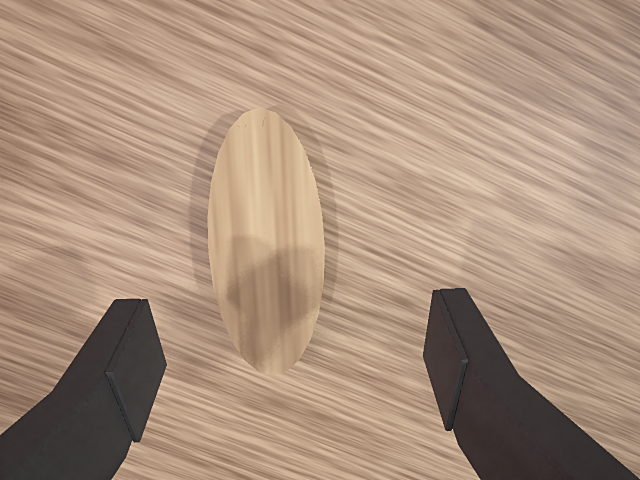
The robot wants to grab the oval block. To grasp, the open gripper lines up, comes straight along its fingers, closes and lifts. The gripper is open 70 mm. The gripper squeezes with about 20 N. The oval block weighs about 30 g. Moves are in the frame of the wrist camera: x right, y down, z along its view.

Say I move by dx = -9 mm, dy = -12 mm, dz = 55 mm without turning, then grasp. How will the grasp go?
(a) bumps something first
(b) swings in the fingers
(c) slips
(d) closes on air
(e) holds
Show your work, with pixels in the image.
Open fingertips: [187, 271] and [367, 265]
Their height above the table: 8 mm
Way in: clear.
The fingers overlap it by 11 mm from their tips.
Width at the pads: 42 mm
Once gripped, the pads press on it head-on.
Weight: about 30 g
Center of mass: [268, 245]
The pads can hold that.
Answer: e

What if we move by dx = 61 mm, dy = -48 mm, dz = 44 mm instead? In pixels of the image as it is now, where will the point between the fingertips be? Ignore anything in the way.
[469, 170]

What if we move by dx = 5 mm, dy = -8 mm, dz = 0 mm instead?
[312, 297]
